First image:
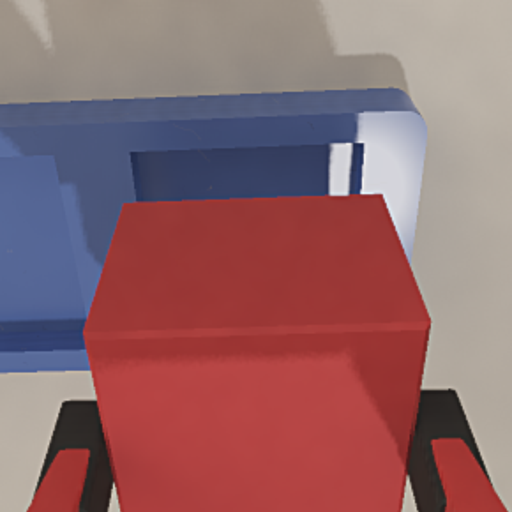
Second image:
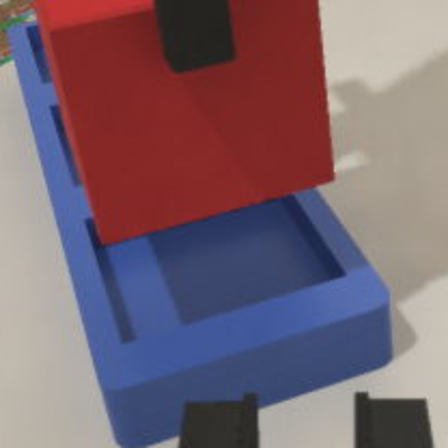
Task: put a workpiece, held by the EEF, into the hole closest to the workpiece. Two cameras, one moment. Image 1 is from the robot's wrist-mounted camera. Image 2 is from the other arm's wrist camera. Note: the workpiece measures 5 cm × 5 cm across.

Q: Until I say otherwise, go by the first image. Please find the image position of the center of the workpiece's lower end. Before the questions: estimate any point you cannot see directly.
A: (255, 308)

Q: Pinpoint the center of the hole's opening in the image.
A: (250, 255)

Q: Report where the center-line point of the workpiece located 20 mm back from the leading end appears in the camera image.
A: (256, 361)

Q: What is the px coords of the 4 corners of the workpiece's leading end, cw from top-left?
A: (128, 205), (376, 196), (359, 394), (156, 399)

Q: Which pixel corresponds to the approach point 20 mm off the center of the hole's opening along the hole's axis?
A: (251, 296)

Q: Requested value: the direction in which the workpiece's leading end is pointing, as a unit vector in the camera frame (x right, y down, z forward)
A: [0.01, -0.64, 0.77]

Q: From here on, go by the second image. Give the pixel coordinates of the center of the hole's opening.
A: (207, 245)

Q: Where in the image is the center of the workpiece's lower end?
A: (192, 158)

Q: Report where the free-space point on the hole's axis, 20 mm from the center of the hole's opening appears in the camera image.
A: (195, 176)

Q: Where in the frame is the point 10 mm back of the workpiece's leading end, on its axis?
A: (186, 120)

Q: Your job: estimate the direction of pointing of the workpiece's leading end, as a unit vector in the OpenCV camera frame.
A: [0.08, 0.84, 0.53]

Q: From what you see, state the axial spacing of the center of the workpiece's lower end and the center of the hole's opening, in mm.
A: 25

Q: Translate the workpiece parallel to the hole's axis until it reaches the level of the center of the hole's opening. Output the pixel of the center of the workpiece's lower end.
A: (208, 247)

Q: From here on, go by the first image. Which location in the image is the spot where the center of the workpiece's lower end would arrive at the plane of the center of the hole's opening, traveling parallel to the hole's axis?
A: (253, 255)

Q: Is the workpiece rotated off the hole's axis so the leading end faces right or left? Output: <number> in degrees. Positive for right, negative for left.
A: 0

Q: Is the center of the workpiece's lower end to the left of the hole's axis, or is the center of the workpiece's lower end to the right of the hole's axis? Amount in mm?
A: 1 mm right

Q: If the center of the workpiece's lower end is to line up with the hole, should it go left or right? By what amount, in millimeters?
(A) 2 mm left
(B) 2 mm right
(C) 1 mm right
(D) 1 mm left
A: D

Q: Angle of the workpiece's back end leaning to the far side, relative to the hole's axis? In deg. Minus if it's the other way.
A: 0
